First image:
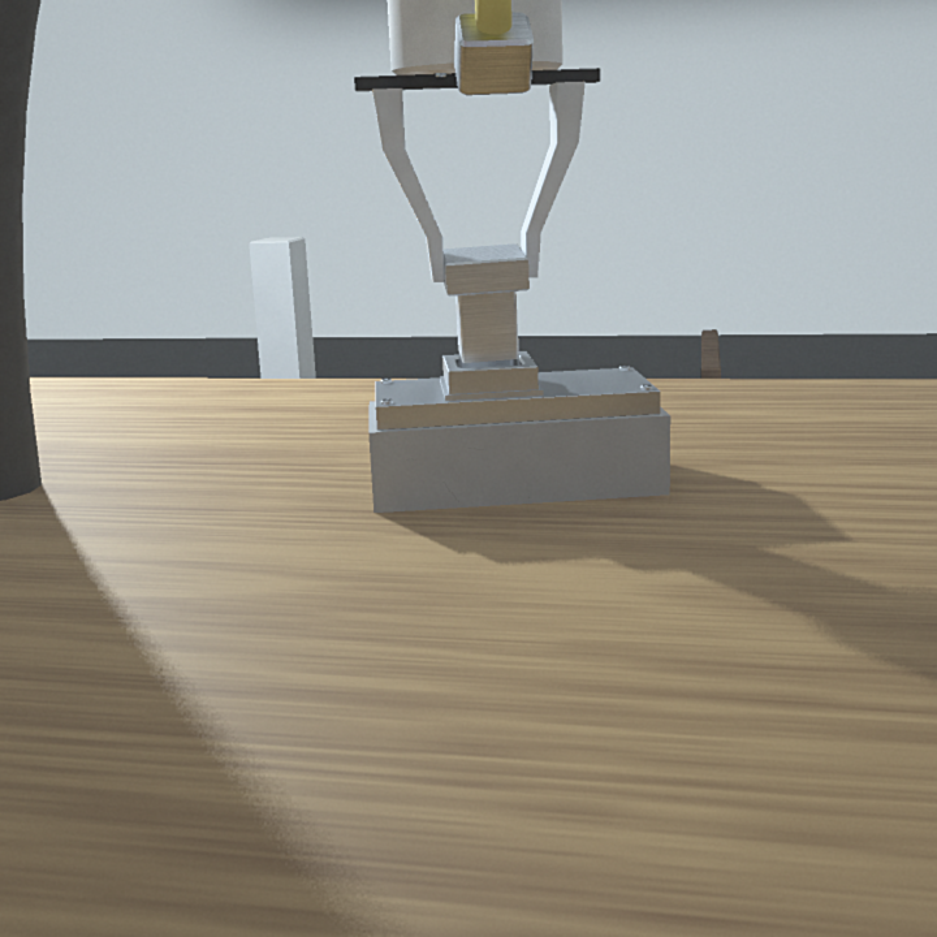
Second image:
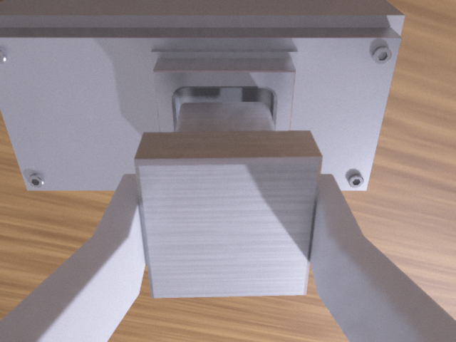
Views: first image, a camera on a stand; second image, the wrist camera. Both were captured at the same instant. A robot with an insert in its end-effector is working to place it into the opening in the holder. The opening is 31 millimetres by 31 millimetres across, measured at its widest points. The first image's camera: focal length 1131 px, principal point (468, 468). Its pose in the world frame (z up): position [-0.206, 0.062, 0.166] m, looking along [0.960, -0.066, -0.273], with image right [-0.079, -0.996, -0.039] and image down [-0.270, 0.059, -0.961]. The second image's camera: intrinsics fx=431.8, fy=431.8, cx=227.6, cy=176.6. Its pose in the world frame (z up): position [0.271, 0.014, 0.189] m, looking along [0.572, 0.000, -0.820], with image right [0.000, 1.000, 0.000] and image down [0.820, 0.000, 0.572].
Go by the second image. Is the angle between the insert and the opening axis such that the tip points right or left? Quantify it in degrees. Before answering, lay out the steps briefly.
Tip at (224, 142)
30 mm back along its center line: (226, 191)
If it were straight, that would be at (223, 199)
The difference has a component of 3.0 px right
At about 3.79 px/mm, that's 3.0 / 3.79 = 0.8 mm
Its back end leans asin(0.8 / 30) = 2° that way, so its tip points left
Answer: left, 2°
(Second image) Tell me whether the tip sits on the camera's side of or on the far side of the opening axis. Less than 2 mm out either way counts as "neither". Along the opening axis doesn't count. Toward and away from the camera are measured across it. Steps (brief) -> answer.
The second image: tip at (224, 142), opening at (224, 133)
The first image: tip at (488, 353), opening at (488, 360)
Let g be the gap along the axis, d the offset away from the second image's camera, and s the offset to the right in the second image
s ≈ 0.0 mm
In the second image it looks 2.9 mm out along the axis: 0.49 g + 0.87 d = 2.9
In the first image it looks 3.4 mm out along the axis: 0.98 g + 0.18 d - 0.01 s = 3.4
Solving: g = 3.2 mm, d = 1.5 mm
Answer: neither
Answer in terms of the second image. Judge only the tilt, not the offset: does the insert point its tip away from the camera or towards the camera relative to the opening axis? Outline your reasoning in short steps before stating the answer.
Tip at (224, 142)
30 mm back along its center line: (226, 191)
If it were straight, that would be at (223, 199)
The difference has a component of 8.4 px towards the camera
At about 3.01 px/mm, that's 8.4 / 3.01 = 2.8 mm
Its back end leans asin(2.8 / 30) = 5° that way, so its tip points away from the camera
Answer: away
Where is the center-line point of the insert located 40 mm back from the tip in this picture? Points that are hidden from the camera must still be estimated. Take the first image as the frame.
(484, 272)
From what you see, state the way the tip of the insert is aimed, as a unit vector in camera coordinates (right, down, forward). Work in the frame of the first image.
[0.06, 0.93, 0.36]
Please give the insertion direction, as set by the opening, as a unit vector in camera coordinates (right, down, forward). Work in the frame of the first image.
[0.04, 0.96, 0.27]
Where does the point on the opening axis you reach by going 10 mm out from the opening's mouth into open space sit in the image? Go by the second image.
(224, 149)
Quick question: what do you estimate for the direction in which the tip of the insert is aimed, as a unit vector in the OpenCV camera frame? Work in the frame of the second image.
[-0.03, -0.49, 0.87]
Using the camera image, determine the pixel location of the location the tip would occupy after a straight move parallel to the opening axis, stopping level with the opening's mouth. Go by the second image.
(224, 137)
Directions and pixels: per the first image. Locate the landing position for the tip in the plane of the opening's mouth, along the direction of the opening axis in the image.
(488, 360)
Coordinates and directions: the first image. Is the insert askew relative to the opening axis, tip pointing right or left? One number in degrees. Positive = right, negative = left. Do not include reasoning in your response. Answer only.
1
